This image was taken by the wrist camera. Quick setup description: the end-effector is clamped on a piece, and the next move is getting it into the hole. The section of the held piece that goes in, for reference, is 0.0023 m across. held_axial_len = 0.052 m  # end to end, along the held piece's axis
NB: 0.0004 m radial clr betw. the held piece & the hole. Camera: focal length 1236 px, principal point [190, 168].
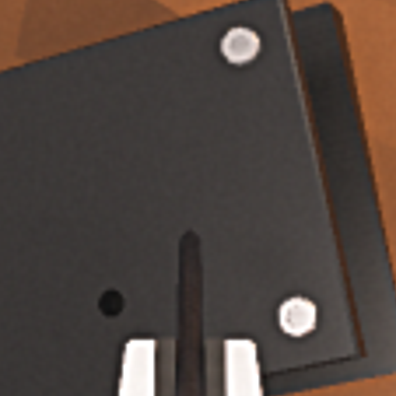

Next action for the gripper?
Tilt the piece's rear end 25° up in the image and 22° farther from the camera, pivoting on its tip. Move the piece 8.7 mm down in the image and 12.1 mm farther from the camera. Then push it straight in.
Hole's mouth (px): [111, 303]
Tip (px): [190, 230]
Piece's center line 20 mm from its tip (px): [190, 321]
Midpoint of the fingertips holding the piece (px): [190, 354]
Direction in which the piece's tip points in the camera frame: [0.00, -0.35, 0.94]
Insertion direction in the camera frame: [0.32, 0.12, 0.94]
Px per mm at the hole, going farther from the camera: 8.2
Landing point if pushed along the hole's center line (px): [221, 237]
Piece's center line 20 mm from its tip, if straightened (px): [116, 214]
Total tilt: 33°
